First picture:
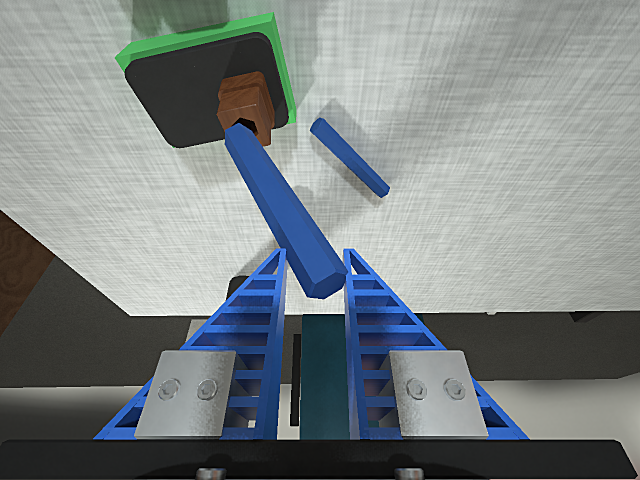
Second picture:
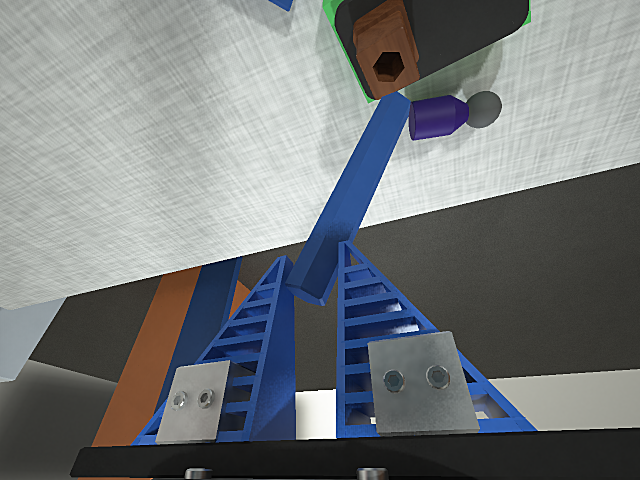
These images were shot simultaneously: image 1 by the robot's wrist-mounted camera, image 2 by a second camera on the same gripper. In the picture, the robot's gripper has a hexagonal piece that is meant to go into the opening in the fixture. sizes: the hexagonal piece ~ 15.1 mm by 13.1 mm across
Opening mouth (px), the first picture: (245, 130)
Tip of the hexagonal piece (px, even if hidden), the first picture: (237, 137)
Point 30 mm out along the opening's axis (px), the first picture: (241, 161)
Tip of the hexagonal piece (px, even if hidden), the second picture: (395, 105)
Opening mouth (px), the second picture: (388, 67)
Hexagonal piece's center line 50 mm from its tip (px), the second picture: (356, 186)
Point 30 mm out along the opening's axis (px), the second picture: (392, 99)
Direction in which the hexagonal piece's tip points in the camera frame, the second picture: [0.41, -0.82, 0.40]
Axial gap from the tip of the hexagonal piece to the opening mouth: 20.8 mm
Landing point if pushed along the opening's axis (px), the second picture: (393, 83)
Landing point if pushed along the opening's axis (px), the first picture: (240, 116)
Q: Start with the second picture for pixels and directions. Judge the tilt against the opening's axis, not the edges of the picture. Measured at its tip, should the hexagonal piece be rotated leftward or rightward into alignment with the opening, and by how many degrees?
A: Leftward, 21.3°
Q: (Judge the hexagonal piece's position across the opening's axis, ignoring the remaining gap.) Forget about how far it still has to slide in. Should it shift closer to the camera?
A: Yes
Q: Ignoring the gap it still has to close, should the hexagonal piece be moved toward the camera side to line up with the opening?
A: Yes
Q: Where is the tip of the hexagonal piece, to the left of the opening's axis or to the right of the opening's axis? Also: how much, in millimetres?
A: Right, 1.1 mm
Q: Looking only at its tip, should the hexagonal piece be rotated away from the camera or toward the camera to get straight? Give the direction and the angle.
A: Away from the camera, 3.0°
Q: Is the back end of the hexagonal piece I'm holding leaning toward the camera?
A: No.
